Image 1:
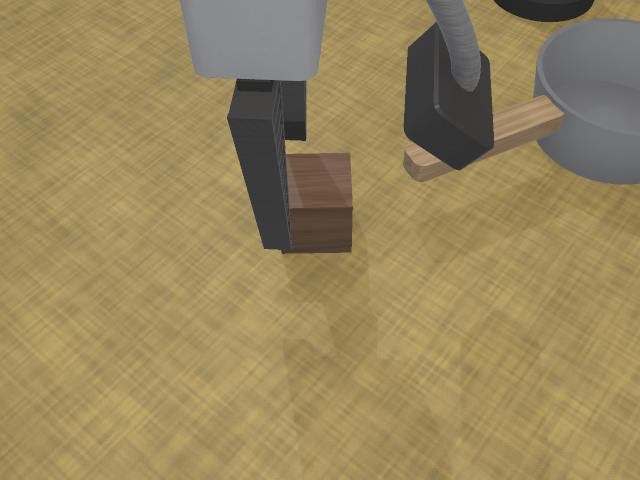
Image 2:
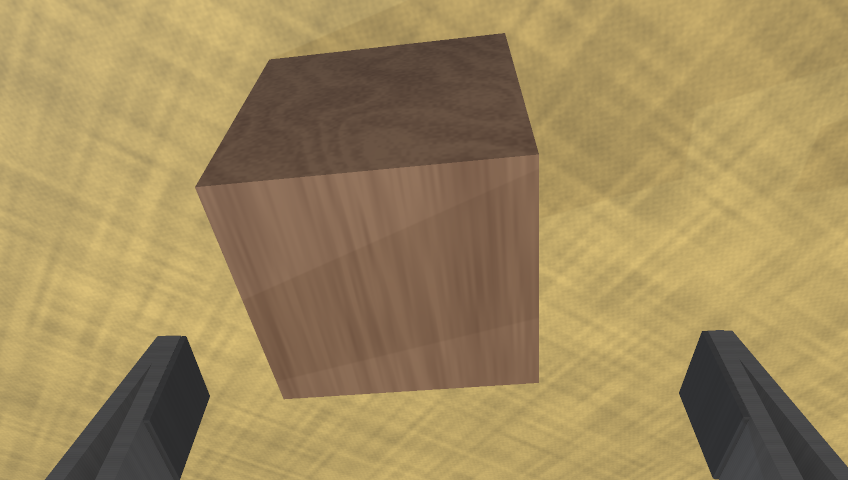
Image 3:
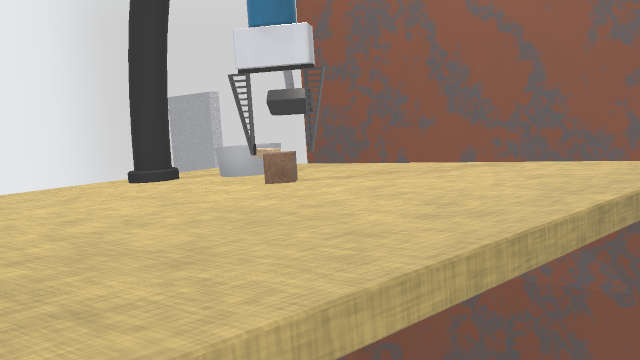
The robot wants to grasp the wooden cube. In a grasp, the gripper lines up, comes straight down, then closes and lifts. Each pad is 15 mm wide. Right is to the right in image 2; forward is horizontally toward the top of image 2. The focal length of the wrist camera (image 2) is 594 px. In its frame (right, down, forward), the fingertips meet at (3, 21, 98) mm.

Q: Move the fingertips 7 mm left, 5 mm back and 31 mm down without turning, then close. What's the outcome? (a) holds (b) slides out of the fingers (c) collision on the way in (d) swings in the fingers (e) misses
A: a

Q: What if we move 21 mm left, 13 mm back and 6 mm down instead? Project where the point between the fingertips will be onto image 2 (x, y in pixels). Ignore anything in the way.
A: (325, 381)
